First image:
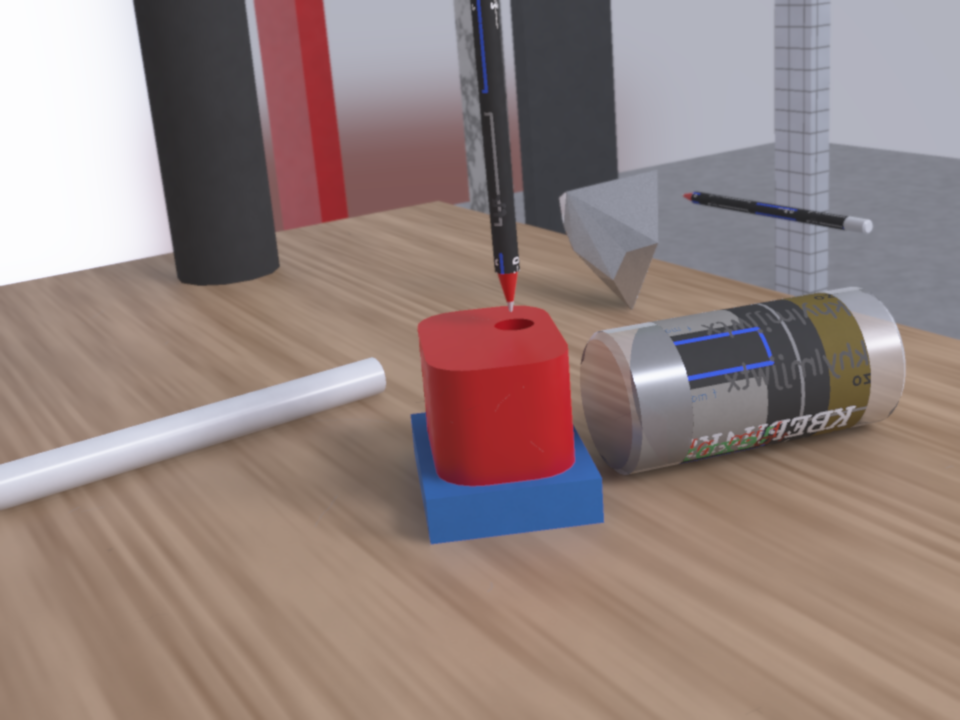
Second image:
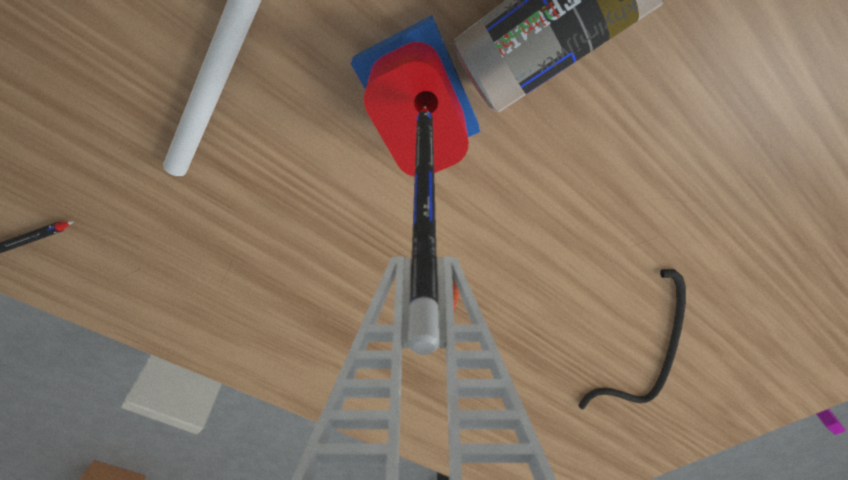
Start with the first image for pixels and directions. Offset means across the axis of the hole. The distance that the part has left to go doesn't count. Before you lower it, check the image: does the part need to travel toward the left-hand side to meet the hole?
No
